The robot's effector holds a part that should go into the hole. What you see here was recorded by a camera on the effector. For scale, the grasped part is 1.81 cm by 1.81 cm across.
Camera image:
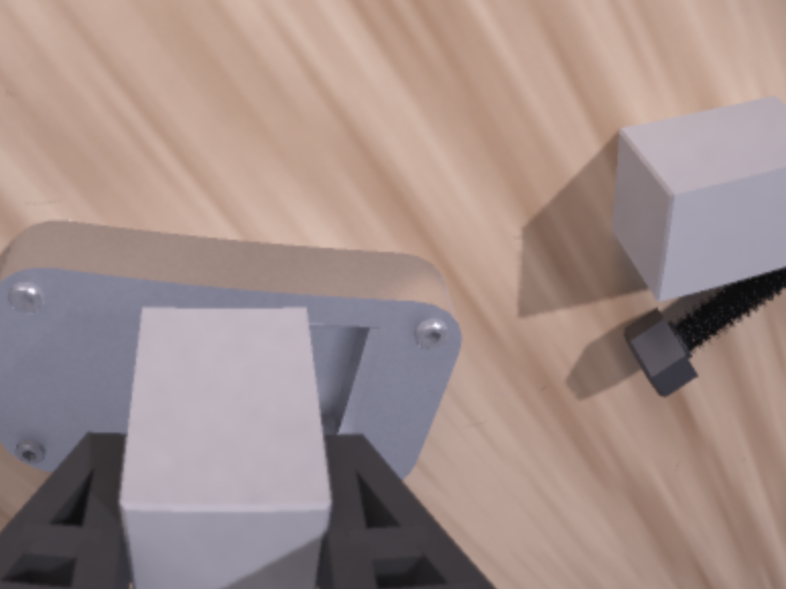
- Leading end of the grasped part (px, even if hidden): (224, 363)
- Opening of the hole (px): (272, 391)
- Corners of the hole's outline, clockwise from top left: (198, 324), (371, 336), (337, 446), (182, 436)
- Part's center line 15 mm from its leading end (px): (224, 460)
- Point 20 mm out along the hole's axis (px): (278, 498)
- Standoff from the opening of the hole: 15.2 mm
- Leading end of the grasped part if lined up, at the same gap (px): (277, 470)
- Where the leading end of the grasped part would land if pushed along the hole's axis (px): (224, 283)
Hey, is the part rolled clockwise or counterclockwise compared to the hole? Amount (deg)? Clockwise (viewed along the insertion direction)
7 deg counterclockwise
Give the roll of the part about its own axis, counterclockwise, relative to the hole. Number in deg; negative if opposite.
+7
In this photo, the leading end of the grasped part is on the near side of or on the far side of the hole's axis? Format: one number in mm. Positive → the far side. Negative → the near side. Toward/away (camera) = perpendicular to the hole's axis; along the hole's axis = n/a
-20.9
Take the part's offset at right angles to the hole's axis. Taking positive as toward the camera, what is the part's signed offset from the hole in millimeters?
+20.9 mm
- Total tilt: 1 deg
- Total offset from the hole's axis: 21.8 mm
